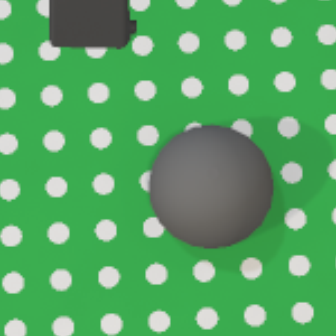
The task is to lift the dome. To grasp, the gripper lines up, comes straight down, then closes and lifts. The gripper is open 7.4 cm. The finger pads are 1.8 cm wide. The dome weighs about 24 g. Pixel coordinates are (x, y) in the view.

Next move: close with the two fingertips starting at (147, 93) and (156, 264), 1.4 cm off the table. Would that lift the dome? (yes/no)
no
